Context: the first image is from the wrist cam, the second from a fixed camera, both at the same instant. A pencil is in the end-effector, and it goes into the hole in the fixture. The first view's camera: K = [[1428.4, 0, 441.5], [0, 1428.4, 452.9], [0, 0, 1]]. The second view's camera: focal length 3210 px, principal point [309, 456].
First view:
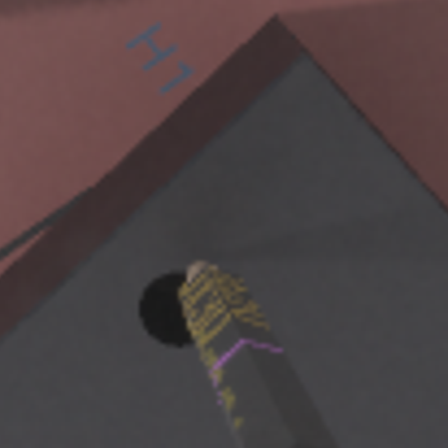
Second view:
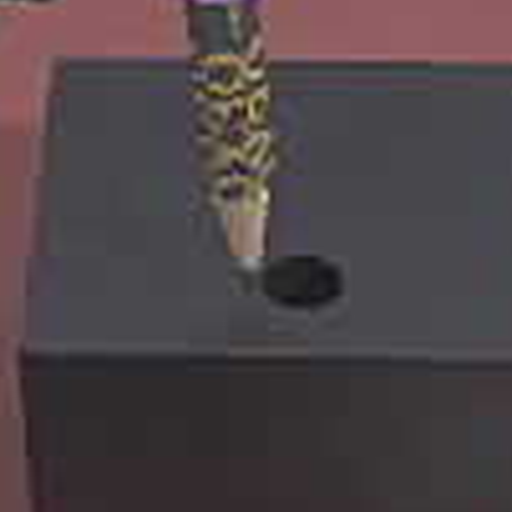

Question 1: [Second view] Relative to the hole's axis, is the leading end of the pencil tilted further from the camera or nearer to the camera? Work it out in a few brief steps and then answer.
If it were straight, the pencil would be seen about 48° from end-on
It's seen about 52° from end-on
Its rear end leans 52 - 48 = 4° further from the camera, so its leading end points nearer to the camera
Answer: nearer

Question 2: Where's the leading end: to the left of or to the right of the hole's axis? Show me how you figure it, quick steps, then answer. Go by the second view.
Leading end at [251, 289], hole at [302, 282]
Gap along the axis ≈ 2.1 mm
Pushed straight in, it lands at [251, 299]
Its miss has a component of 51.2 px to the left
Scale that way ≈ 6.53 px/mm
Offset = 51.2 / 6.53 = 7.8 mm
Answer: left

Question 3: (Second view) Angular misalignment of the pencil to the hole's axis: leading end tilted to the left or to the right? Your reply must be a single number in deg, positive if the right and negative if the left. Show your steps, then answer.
Leading end at [251, 289]
50 mm back along its center line: [222, 16]
If it were straight, that would be at [248, 28]
The difference has a component of 25.7 px to the left
At about 7.07 px/mm, that's 25.7 / 7.07 = 3.6 mm
Its rear end leans asin(3.6 / 50) = 4° that way, so its leading end points to the right
Answer: 4

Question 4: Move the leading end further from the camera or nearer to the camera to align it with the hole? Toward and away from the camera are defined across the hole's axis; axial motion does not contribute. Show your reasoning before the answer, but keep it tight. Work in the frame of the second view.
The second view: leading end at [251, 289], hole at [302, 282]
The first view: leading end at [195, 263], hole at [178, 309]
Let g be the gap along the axis, d the offset away from the second view's camera, and s the offset to the right in the second view
s ≈ -7.8 mm
In the second view it looks -1.1 mm out along the axis: 0.75 g + 0.67 d + 0.01 s = -1.1
In the first view it looks 3.1 mm across the axis (right is positive): 0.67 d - 0.74 s = 3.1
Solving: g = 2.2 mm, d = -4.0 mm
Answer: further
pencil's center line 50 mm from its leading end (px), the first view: [244, 364]
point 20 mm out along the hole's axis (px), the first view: [181, 349]
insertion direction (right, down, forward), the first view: [-0.19, -0.39, 0.90]
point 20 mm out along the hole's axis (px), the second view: [302, 183]
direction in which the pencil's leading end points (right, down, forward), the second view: [0.07, 0.75, 0.66]
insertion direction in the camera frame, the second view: [0.00, 0.71, 0.71]
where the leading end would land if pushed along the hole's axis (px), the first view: [195, 259]
